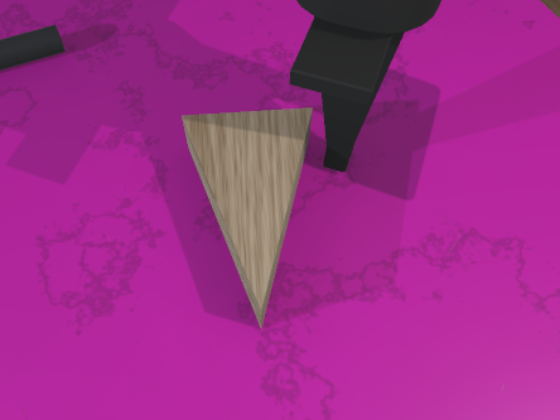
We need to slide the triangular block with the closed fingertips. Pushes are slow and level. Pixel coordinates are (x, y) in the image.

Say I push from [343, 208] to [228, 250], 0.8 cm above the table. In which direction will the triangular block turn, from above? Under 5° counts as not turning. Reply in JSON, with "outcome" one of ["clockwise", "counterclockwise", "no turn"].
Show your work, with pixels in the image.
In the image, it goes mostly left.
The center of mass is at [251, 184]. Projected to the push's height, it's at [252, 191].
The push's line passes below the center of mass.
Pushing left, below the center of mass, turns it clockwise.
Answer: {"outcome": "clockwise"}
